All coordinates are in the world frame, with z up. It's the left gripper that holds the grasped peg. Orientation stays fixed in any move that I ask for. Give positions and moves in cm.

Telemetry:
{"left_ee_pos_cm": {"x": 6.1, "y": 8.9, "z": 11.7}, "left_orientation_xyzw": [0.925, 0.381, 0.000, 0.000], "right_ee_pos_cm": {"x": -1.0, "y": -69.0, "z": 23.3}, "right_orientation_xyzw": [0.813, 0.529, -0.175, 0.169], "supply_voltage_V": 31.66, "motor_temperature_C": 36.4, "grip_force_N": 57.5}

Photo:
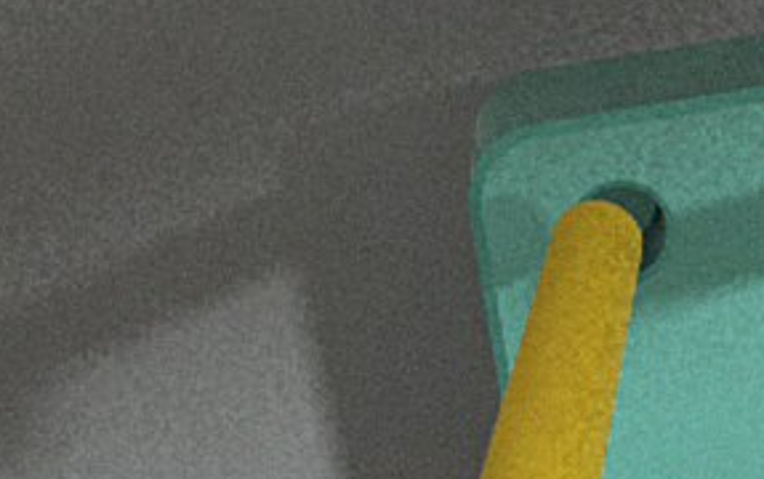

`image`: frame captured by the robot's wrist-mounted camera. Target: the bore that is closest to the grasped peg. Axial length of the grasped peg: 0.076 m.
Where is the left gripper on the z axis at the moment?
11.7
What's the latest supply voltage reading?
31.66 V
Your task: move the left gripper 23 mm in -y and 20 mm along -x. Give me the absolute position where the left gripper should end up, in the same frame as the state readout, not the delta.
{"x": 4.1, "y": 6.6, "z": 11.7}
